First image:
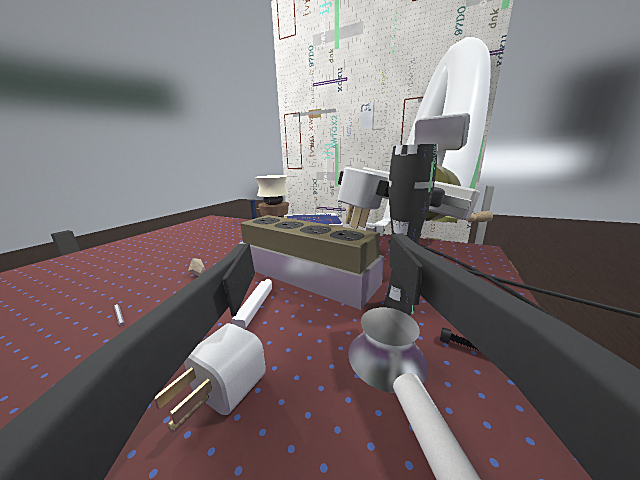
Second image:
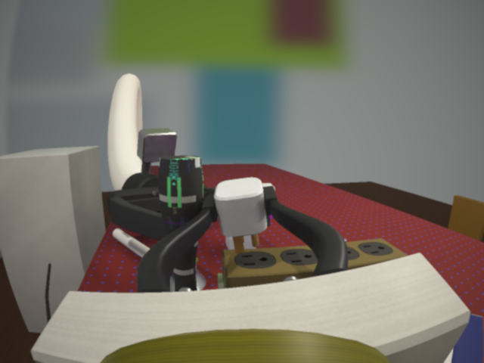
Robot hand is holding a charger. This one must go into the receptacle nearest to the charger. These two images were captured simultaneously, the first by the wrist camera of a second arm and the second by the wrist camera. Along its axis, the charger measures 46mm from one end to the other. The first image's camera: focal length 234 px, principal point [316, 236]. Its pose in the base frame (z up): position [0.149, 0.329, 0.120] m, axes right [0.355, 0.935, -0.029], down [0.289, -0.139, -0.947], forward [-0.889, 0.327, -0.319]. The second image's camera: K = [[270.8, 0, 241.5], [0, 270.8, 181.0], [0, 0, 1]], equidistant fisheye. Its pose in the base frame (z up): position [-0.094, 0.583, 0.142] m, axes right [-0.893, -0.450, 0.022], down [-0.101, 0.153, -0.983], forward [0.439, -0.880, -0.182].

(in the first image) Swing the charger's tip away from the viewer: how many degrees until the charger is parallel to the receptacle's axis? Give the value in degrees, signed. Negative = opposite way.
3
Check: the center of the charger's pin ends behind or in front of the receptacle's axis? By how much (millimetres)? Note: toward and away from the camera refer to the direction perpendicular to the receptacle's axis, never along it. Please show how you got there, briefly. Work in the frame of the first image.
The first image: tip at [352, 225], receptacle at [347, 235]
The second image: tip at [247, 246], receptacle at [255, 259]
Let g be the gap along the axis, d the offset away from the first image's camera, and s the offset to the right in the first image
s ≈ 4.7 mm
In the first image it looks 8.5 mm out along the axis: 0.95 g + 0.32 d = 8.5
In the second image it looks 8.9 mm out along the axis: 0.89 g - 0.36 d - 0.28 s = 8.9
Solving: g = 10.1 mm, d = -3.4 mm
Answer: In front, 3.4 mm
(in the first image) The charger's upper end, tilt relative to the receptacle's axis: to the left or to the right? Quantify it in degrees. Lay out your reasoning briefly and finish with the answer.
Tip at [352, 225]
30 mm back along its center line: [361, 190]
If it were straight, that would be at [353, 189]
The difference has a component of 8.5 px to the right
At about 1.24 px/mm, that's 8.5 / 1.24 = 6.9 mm
Its upper end leans asin(6.9 / 30) = 13° that way, so its tip points to the left
Answer: Right, 13 deg
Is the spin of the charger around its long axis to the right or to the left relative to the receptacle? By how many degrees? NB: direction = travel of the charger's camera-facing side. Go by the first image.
Left, 7 deg
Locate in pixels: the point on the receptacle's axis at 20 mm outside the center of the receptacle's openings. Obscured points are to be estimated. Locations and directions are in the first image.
[347, 213]
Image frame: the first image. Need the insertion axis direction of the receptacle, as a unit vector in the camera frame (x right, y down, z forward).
[0.03, 0.95, 0.32]
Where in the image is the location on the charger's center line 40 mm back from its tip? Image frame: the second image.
[239, 194]
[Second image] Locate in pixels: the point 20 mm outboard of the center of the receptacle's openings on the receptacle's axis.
[256, 233]
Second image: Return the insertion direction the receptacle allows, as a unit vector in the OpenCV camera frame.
[-0.02, 0.98, 0.18]
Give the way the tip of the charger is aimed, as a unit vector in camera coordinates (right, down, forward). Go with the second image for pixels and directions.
[0.14, 0.93, 0.35]
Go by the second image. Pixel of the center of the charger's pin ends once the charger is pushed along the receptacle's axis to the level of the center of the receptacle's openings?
[247, 259]
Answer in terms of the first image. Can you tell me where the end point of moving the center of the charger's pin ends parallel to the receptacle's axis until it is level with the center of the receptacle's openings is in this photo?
[352, 236]
